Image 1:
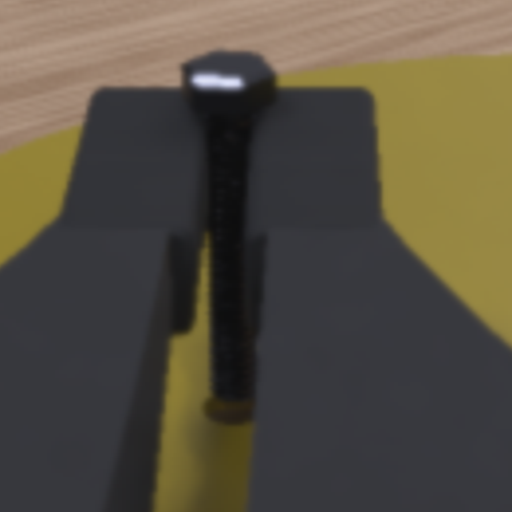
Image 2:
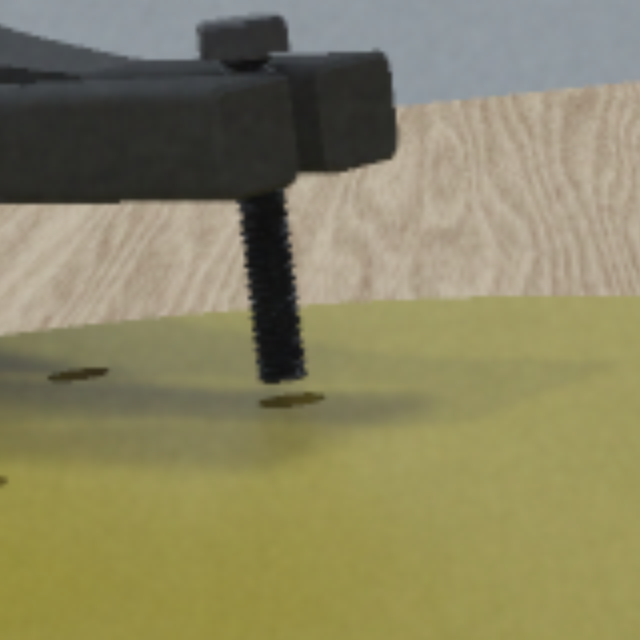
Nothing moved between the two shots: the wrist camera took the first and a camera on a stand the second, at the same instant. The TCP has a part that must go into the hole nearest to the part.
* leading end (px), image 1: (235, 392)
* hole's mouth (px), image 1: (235, 407)
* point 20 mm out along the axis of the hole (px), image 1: (231, 171)
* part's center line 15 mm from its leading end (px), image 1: (231, 215)
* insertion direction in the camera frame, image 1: [0.00, 0.91, 0.40]
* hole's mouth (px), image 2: (291, 400)
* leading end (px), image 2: (282, 378)
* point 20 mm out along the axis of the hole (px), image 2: (259, 136)
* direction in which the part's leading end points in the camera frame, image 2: [0.10, 0.96, 0.26]
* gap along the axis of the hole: 2 mm
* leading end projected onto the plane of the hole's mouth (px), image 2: (285, 400)
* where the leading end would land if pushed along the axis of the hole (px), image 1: (235, 411)

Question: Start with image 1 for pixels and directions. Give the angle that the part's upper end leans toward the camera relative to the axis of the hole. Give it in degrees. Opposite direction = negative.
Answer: -0.2

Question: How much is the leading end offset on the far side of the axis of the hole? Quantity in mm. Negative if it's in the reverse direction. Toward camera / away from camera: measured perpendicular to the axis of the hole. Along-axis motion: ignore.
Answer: -1
